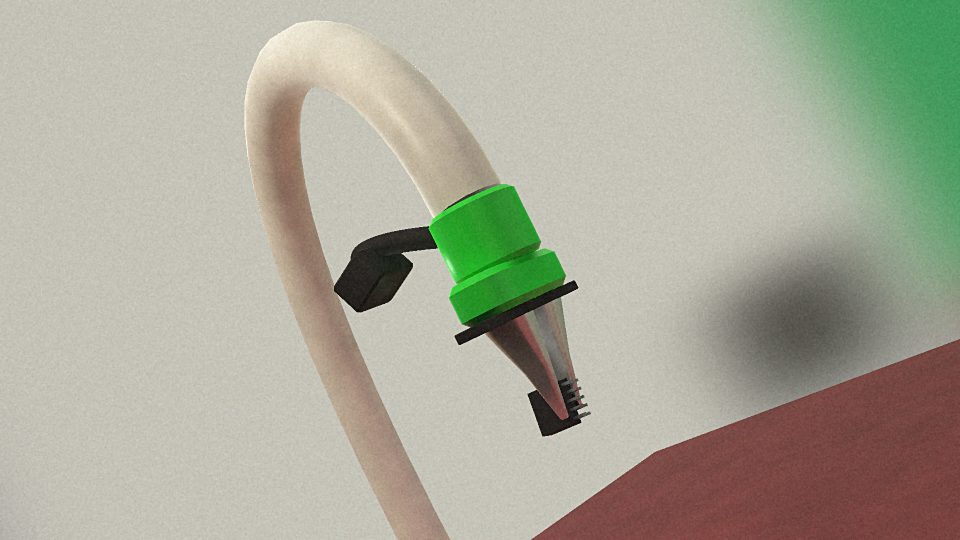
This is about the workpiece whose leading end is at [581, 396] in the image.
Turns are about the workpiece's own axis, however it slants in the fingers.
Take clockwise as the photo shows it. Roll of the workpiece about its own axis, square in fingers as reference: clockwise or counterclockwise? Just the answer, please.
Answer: Clockwise

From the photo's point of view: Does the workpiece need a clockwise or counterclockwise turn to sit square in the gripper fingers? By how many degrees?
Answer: 13.6 deg counterclockwise

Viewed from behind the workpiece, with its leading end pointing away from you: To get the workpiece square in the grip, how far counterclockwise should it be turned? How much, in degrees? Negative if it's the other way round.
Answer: -13.6

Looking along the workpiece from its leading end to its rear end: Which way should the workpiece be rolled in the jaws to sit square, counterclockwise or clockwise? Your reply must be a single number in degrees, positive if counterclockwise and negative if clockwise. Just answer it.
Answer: 13.6
